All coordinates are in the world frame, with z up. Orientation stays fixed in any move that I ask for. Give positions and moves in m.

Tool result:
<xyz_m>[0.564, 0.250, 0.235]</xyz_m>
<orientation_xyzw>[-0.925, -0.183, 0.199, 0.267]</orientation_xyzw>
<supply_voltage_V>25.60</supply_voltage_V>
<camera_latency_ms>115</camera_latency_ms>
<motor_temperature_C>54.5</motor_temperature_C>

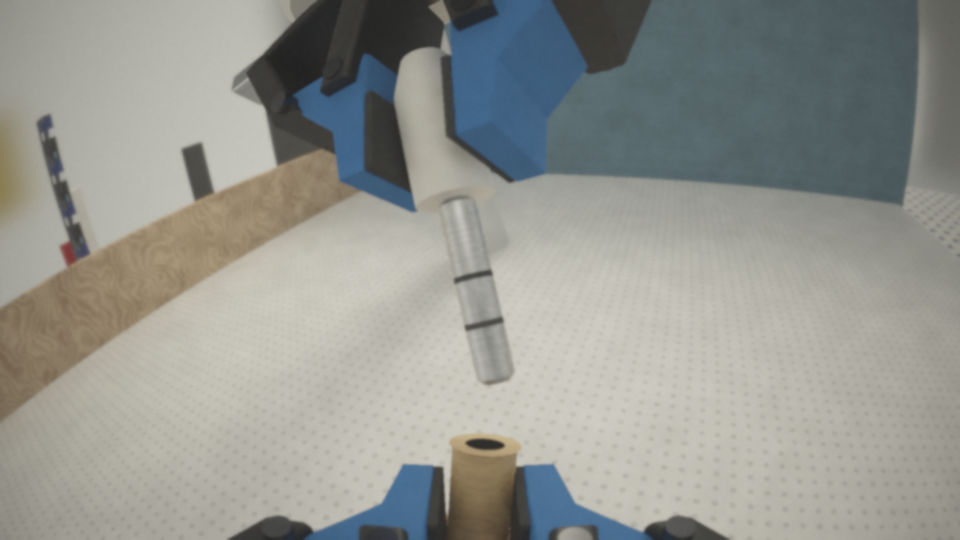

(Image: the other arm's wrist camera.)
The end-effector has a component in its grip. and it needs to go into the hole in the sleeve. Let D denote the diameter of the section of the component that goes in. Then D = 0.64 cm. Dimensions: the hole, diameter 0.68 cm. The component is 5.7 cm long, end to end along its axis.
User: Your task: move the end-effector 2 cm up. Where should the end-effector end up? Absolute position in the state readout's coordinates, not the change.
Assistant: [0.564, 0.250, 0.255]
